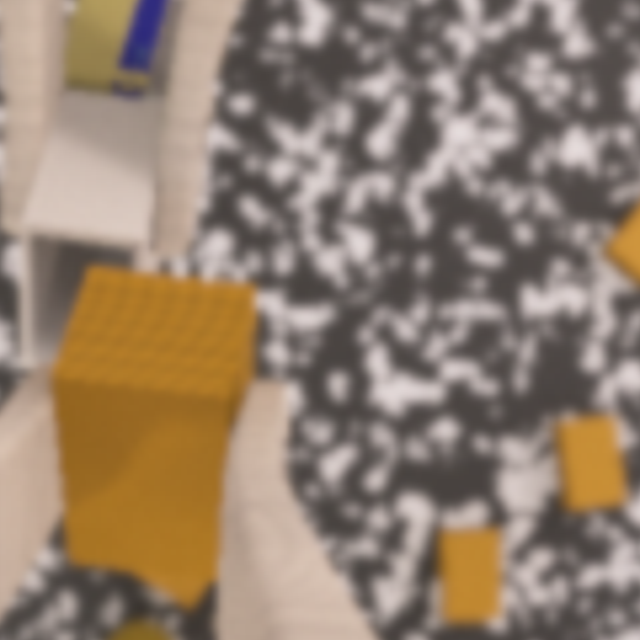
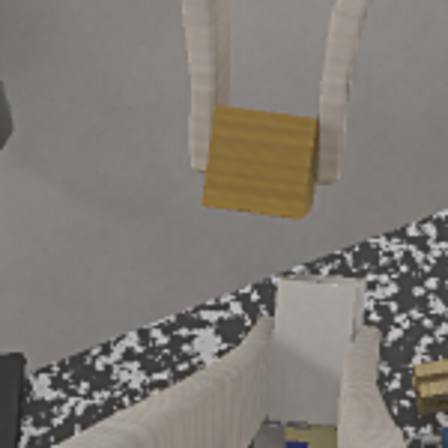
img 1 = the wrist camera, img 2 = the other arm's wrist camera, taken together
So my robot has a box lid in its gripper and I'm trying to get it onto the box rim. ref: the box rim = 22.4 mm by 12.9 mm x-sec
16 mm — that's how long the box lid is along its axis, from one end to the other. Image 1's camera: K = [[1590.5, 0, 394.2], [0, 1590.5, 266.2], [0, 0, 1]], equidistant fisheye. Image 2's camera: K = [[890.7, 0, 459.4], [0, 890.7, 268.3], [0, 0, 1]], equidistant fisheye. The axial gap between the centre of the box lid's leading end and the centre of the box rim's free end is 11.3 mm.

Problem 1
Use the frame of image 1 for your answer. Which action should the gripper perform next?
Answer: Tilt the box lid's tail end 4 deg to the right and 4 deg away from the viewer, pivoting on its leading end. Turn it 5 deg clockwise, as seen from its tail end. Move the box lid 1.13 cm to the left and 0.55 cm away from the viewer. Then slide it straight on.
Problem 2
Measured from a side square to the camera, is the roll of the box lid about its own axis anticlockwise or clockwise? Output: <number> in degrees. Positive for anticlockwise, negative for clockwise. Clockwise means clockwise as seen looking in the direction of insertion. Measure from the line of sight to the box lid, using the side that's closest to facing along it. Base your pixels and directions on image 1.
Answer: 12
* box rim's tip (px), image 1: (79, 307)
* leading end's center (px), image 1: (174, 371)
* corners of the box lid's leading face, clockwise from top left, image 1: (90, 264), (256, 282), (251, 468), (102, 450)
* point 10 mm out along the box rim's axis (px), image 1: (62, 373)
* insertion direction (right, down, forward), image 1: [0.04, -0.68, 0.73]
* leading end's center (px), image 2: (260, 208)
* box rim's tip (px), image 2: (325, 279)
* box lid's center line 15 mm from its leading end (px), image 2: (273, 122)
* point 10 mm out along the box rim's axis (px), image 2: (330, 222)
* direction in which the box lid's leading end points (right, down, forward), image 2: [-0.15, 0.98, 0.11]
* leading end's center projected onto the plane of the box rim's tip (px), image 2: (254, 274)
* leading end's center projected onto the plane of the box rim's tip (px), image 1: (188, 294)
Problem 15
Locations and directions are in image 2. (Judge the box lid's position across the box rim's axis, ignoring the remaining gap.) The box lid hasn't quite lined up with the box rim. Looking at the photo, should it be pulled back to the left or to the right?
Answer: It should be pulled back to the right.
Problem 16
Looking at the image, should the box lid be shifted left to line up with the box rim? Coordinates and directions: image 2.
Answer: No
